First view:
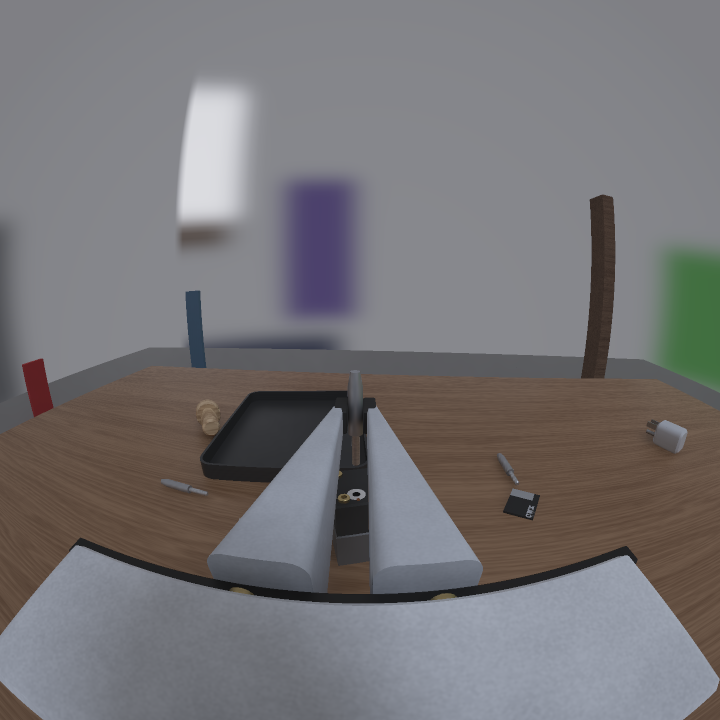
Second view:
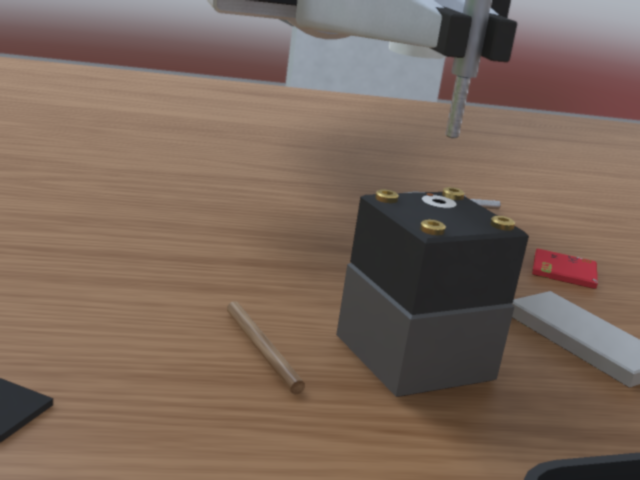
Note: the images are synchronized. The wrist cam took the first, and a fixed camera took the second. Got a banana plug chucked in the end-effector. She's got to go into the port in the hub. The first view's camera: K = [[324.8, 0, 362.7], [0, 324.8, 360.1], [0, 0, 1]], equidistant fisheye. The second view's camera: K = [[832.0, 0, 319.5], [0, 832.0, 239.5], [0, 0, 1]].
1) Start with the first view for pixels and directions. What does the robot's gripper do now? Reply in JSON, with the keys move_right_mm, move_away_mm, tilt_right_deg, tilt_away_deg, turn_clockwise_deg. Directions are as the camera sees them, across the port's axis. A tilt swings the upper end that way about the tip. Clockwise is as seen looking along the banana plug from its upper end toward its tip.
{"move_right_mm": 0.0, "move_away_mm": 0.0, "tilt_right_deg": 0, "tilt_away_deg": 0, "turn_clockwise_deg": 0}
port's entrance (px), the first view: [356, 494]
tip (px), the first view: [355, 464]
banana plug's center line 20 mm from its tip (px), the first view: [355, 429]
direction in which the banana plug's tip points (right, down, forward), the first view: [0.00, 0.97, 0.24]
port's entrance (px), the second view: [439, 201]
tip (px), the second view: [451, 137]
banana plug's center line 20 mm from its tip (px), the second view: [465, 67]
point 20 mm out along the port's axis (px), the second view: [452, 135]
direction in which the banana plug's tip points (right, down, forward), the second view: [-0.13, 0.92, 0.37]
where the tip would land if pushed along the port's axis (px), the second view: [439, 201]
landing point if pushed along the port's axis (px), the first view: [356, 494]
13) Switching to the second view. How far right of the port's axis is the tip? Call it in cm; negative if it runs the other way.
0.00
